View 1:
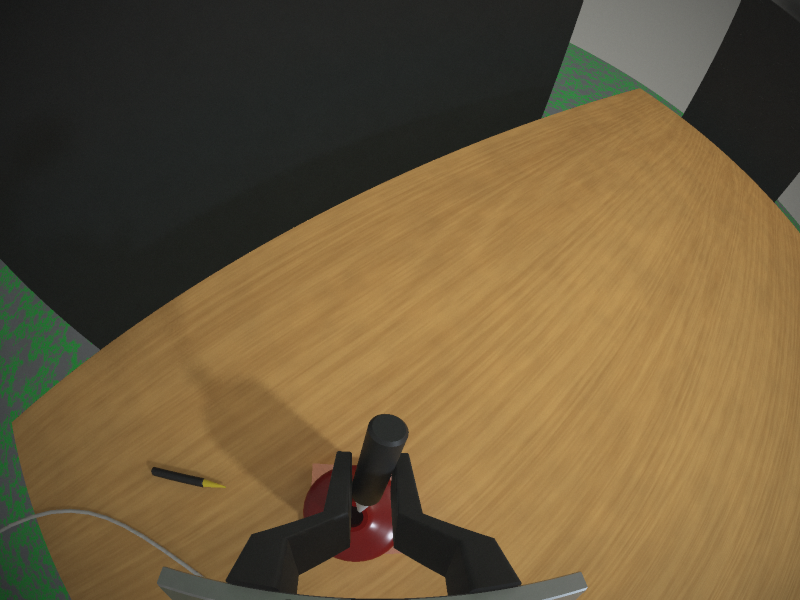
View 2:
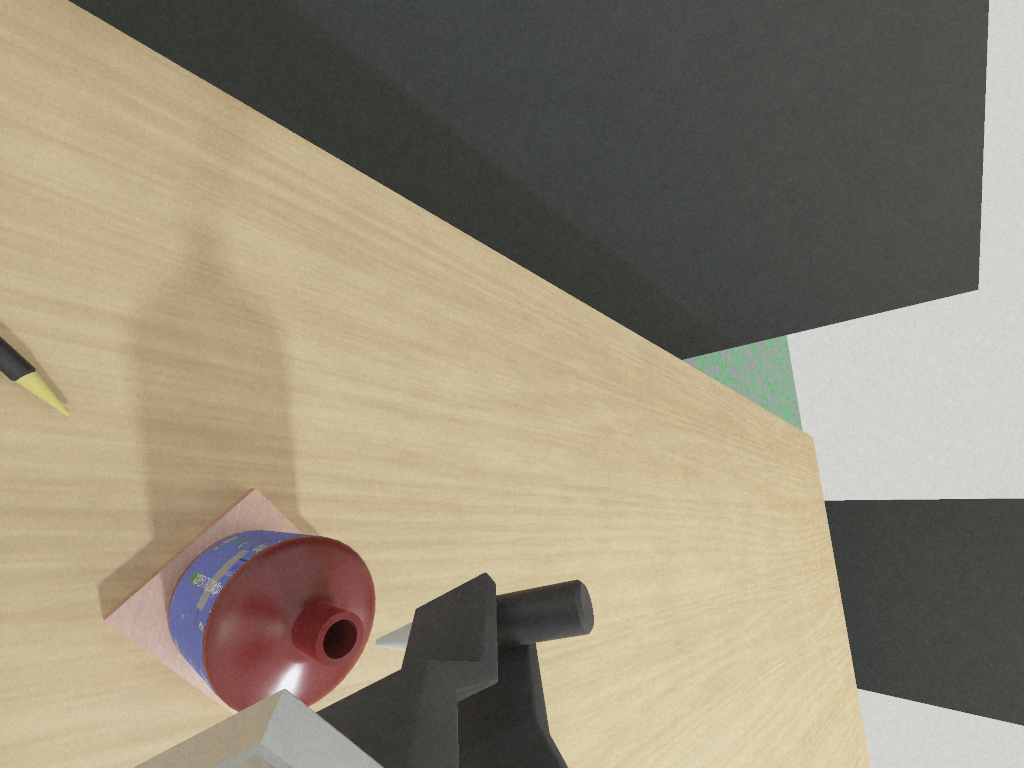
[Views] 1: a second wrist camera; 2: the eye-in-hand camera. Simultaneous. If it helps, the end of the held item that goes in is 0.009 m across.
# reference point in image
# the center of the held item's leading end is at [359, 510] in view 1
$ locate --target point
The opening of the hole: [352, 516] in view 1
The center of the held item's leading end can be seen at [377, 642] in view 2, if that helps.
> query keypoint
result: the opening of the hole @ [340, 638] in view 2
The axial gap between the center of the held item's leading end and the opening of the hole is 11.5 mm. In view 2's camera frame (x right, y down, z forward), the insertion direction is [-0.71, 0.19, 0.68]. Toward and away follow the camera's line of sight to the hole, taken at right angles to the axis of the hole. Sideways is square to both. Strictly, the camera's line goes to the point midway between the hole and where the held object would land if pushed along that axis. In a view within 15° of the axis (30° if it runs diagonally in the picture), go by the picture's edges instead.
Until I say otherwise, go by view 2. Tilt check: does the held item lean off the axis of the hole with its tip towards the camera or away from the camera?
towards
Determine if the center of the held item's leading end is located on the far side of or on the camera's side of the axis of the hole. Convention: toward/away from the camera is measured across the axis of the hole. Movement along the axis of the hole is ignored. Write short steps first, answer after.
Tip at [377, 642], hole at [340, 638]
Gap along the axis ≈ 11.5 mm
Pushed straight in, it lands at [357, 634]
Its miss has a component of 13.0 px away from the camera
Scale that way ≈ 3.11 px/mm
Offset = 13.0 / 3.11 = 4.2 mm
Final answer: far side
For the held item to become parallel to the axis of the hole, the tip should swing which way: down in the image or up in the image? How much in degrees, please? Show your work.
Tip at [377, 642]
50 mm back along its center line: [553, 611]
If it were straight, that would be at [509, 697]
The difference has a component of 102.2 px up in the image
At about 5.35 px/mm, that's 102.2 / 5.35 = 19.1 mm
Its rear end leans asin(19.1 / 50) = 22° that way, so its tip points down in the image
Final answer: up, 22°
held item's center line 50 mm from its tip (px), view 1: [383, 444]
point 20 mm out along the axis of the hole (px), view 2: [376, 655]
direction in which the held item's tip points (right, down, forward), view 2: [-0.91, 0.31, 0.28]
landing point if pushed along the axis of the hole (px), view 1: [360, 509]
